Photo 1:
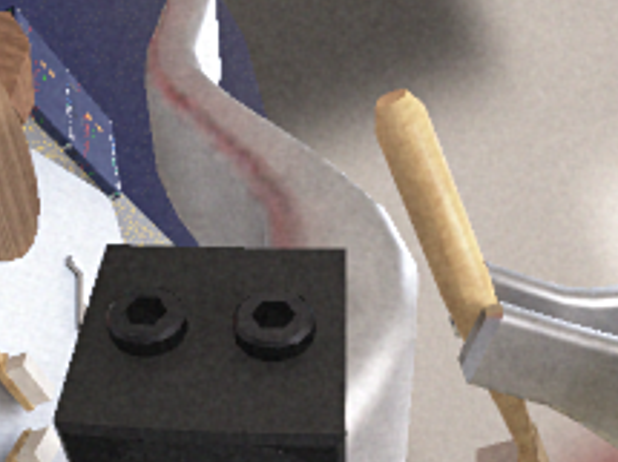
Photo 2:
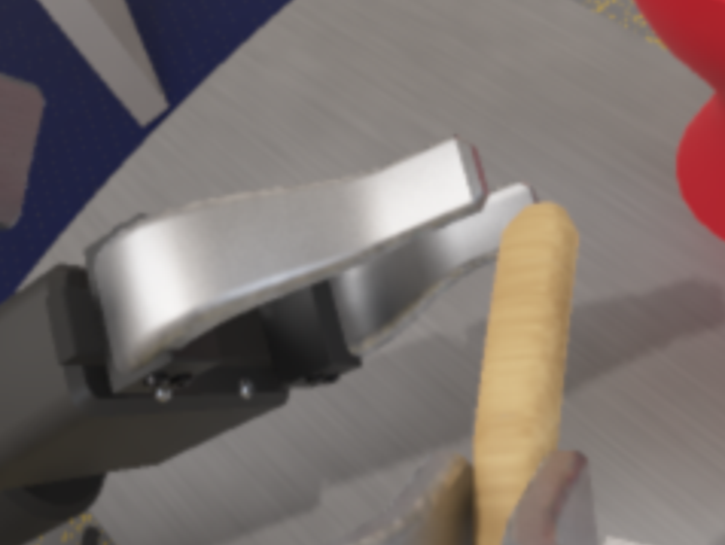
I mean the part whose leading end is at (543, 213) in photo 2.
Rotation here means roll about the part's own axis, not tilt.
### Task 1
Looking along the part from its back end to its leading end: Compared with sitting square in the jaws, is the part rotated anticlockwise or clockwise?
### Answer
Anticlockwise

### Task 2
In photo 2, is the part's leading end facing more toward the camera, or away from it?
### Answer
Away
